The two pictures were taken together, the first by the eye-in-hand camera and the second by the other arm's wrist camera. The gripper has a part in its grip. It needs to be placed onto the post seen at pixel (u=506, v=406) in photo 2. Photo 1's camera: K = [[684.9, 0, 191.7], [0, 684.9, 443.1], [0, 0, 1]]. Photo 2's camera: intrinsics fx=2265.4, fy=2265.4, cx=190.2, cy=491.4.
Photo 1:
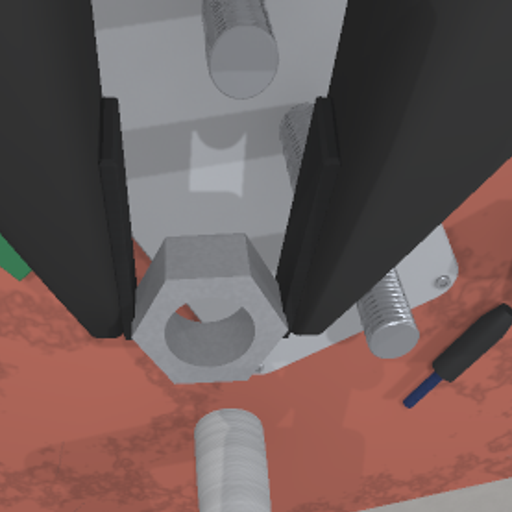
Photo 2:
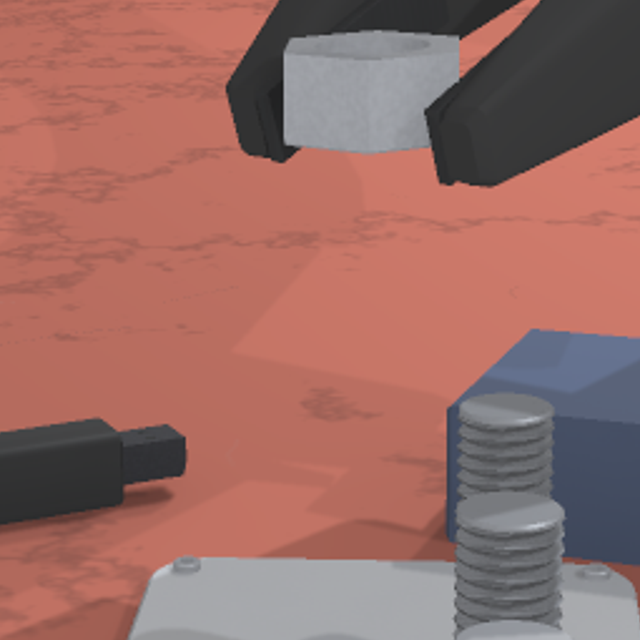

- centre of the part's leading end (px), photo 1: [206, 289]
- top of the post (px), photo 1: [243, 64]
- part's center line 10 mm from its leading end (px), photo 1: [209, 333]
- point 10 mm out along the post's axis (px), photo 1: [248, 90]
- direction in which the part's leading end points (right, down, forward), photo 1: [-0.03, -0.77, 0.64]
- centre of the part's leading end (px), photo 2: [372, 135]
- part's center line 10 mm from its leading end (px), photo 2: [372, 46]
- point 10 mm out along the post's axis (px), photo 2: [507, 327]
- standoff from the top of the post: 35.6 mm
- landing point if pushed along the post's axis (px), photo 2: [373, 433]
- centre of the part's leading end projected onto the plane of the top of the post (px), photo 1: [198, 169]

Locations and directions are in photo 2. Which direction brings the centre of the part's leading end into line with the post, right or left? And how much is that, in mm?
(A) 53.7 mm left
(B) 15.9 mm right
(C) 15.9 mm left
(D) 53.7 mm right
B

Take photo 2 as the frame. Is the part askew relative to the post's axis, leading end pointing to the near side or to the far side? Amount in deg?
0°

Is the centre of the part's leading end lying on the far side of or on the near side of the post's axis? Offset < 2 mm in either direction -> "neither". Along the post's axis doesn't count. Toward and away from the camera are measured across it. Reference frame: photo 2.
near side

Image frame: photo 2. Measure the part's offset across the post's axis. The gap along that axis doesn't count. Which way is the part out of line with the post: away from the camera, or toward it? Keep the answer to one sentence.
It is out of line toward the camera.

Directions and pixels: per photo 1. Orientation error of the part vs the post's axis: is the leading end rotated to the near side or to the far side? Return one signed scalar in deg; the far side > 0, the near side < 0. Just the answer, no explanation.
0
